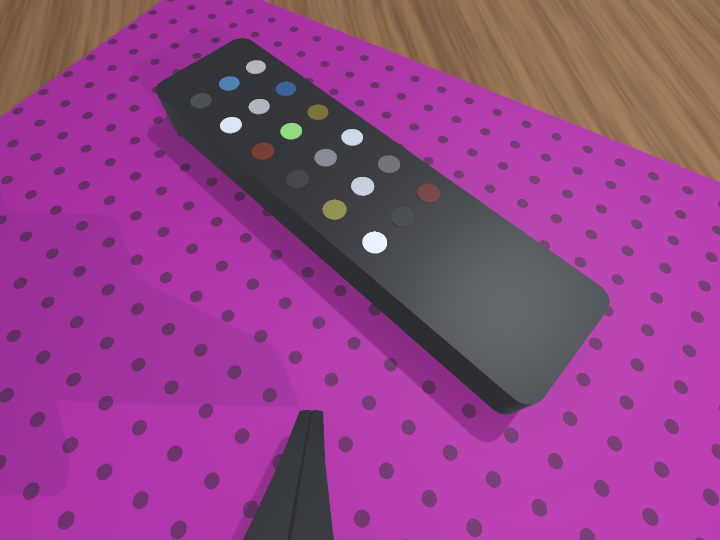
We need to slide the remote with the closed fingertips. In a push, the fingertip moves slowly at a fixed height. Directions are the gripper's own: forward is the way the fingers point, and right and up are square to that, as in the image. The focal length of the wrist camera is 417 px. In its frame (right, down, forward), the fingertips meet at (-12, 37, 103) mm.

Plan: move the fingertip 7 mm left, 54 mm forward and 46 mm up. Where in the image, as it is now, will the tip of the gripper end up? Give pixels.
(307, 188)

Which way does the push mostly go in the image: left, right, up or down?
up

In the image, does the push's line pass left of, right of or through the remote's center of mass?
Left of it

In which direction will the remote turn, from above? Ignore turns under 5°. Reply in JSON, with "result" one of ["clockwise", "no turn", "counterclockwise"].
{"result": "clockwise"}
